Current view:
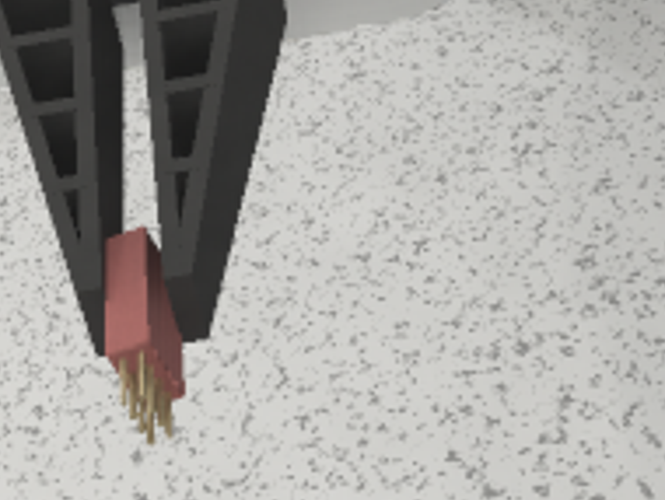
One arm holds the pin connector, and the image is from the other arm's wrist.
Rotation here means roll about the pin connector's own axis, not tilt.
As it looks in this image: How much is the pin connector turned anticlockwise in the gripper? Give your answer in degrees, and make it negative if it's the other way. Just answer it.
+14
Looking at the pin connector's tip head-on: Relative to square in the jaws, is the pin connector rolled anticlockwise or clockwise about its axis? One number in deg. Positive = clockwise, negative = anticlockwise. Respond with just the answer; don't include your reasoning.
-14
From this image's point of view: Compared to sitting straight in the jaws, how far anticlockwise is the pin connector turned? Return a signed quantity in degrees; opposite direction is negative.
+14
